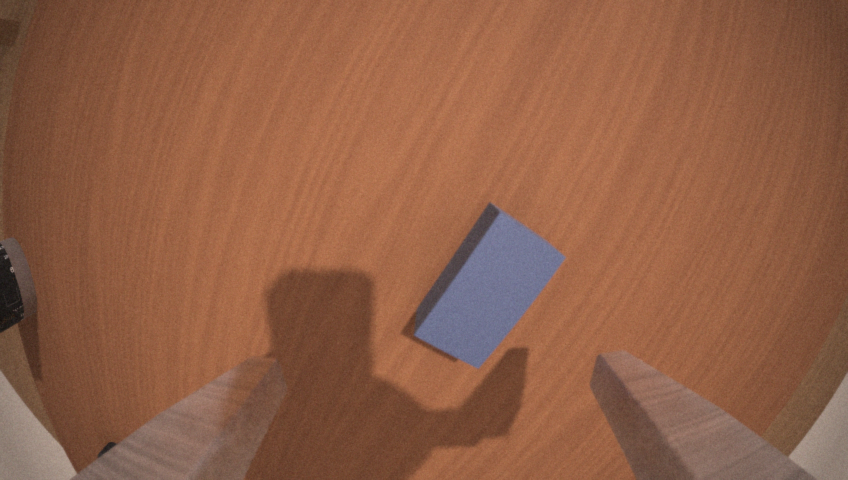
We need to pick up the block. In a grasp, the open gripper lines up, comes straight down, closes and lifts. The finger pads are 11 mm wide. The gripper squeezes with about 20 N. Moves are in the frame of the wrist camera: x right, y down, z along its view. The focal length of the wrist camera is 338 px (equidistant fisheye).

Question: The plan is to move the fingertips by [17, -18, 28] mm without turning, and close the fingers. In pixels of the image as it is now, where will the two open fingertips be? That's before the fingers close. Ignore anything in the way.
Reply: [363, 293] and [603, 285]

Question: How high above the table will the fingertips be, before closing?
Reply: 8 mm

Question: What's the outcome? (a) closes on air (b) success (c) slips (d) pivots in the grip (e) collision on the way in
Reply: b

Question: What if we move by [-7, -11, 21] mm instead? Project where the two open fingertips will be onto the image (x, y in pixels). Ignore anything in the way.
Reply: [286, 316] and [544, 314]

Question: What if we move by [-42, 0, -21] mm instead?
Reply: [116, 375] and [428, 429]

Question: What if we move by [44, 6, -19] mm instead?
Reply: [463, 444] and [746, 384]

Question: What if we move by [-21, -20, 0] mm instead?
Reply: [209, 293] and [520, 296]
